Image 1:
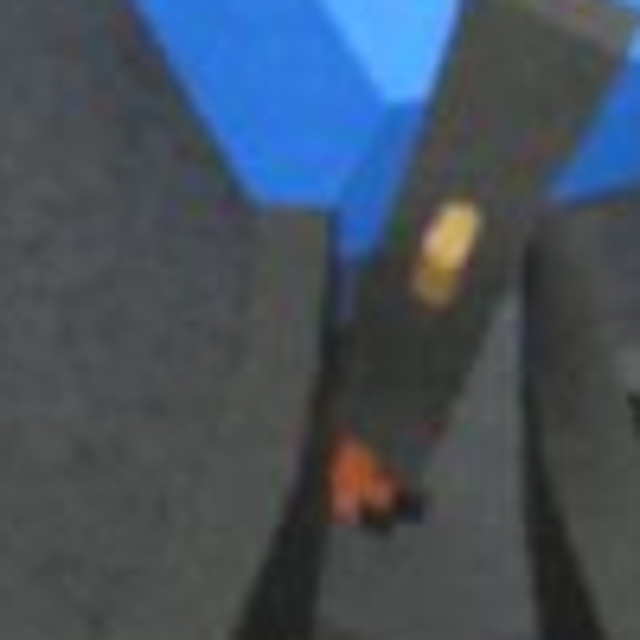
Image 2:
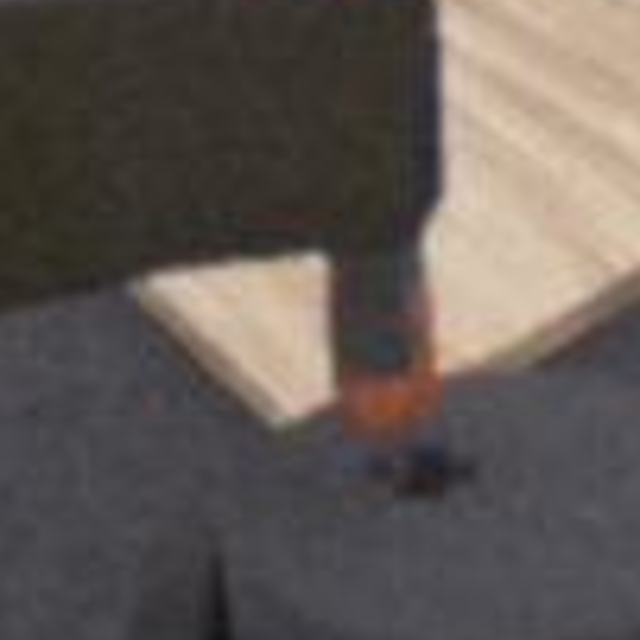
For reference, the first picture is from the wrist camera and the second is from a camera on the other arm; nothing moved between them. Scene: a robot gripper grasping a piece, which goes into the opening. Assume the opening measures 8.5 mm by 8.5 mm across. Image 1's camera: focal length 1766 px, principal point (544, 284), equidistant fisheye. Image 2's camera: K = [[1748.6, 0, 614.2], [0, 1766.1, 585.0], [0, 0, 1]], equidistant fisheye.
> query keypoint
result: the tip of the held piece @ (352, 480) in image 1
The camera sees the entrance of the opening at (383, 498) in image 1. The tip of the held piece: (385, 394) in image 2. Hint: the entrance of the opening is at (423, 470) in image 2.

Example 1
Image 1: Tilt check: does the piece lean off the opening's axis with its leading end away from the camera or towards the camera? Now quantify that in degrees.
2° away
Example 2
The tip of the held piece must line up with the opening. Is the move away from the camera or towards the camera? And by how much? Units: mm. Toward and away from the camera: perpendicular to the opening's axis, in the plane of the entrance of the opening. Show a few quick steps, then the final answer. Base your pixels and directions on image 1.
Image 1: leading end at (352, 480), opening at (383, 498)
Image 2: leading end at (385, 394), opening at (423, 470)
Let g be the gap along the axis, d the offset away from image 1's camera, and s the offset to the right in image 1
s ≈ -2.9 mm
In image 1 it looks 1.4 mm out along the axis: 0.59 g + 0.81 d + 0.01 s = 1.4
In image 2 it looks 5.9 mm out along the axis: 0.88 g + 0.09 d - 0.47 s = 5.9
Solving: g = 5.4 mm, d = -2.2 mm
=> 2.2 mm away
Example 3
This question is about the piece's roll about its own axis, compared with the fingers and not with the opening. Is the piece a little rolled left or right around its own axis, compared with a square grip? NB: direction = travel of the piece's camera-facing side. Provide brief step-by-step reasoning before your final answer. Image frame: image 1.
Across its leading end, its midline runs from (314, 462) to (390, 498)
Square in the fingers, that would run from (311, 473) to (393, 487)
So it's rolled about 19° left
=> left
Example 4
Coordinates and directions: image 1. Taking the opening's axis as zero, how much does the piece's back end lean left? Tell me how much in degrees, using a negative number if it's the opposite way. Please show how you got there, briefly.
Leading end at (352, 480)
50 mm back along its center line: (518, 91)
If it were straight, that would be at (378, 51)
The difference has a component of 142.3 px right
At about 14.34 px/mm, that's 142.3 / 14.34 = 9.9 mm
Its back end leans asin(9.9 / 50) = 11° that way, so its leading end points left
=> -11
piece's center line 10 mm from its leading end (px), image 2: (378, 284)
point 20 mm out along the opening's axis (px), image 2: (411, 221)
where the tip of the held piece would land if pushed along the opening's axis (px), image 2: (388, 457)
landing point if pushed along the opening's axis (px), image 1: (350, 514)
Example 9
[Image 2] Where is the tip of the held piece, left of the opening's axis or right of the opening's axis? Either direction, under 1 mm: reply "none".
left
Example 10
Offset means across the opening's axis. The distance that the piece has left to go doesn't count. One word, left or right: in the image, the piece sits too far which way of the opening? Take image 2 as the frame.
left
